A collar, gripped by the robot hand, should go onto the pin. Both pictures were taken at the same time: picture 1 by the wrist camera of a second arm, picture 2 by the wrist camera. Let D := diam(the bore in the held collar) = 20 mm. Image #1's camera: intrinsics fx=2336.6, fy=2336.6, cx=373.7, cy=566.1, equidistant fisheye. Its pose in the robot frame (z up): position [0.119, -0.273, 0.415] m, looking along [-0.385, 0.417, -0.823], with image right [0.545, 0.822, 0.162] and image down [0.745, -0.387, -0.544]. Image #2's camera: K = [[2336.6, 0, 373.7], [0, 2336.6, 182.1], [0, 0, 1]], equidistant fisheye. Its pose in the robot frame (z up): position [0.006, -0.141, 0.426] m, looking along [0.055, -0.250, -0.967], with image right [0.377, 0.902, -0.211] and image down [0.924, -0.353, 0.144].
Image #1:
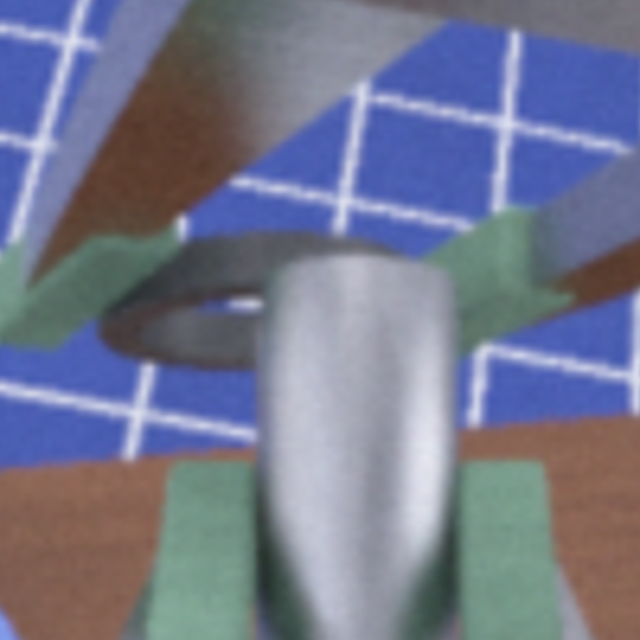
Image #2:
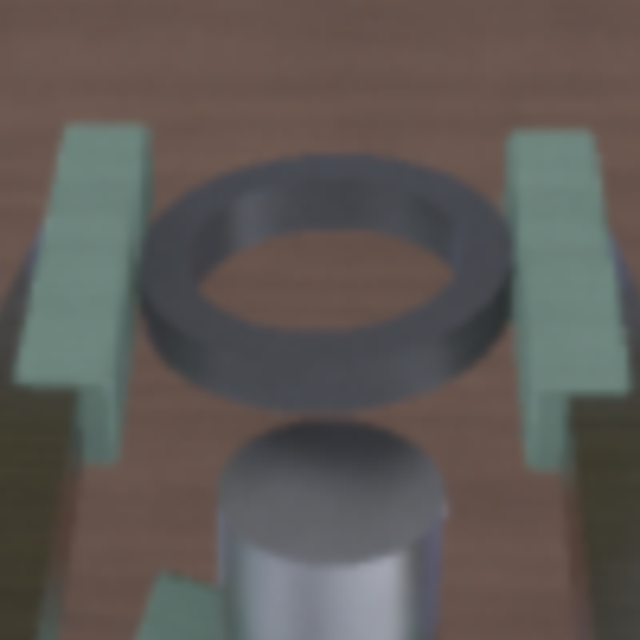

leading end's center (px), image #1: (257, 331)
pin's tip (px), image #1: (357, 284)
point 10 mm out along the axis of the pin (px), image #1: (357, 163)
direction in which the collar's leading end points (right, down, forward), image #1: [0.06, 0.99, -0.16]
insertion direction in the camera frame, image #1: [0.00, 0.99, -0.16]
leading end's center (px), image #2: (327, 302)
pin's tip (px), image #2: (330, 490)
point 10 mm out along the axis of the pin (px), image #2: (331, 372)
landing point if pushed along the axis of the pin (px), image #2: (327, 315)
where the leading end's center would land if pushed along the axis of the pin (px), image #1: (257, 344)
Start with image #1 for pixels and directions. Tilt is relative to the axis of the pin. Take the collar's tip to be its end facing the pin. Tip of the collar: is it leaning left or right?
Right.
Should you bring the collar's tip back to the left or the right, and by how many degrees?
The left, 3°
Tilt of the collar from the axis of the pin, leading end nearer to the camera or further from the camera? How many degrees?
0 degrees
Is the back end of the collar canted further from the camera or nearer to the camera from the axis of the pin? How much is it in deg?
0 degrees
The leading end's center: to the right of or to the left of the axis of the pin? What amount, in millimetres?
8 mm left
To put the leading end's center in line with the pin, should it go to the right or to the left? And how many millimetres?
8 mm right
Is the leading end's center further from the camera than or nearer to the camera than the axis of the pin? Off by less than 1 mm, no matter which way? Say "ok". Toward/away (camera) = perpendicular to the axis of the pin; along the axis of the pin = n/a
further
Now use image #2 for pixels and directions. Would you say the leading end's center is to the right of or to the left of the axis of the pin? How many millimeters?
0 mm
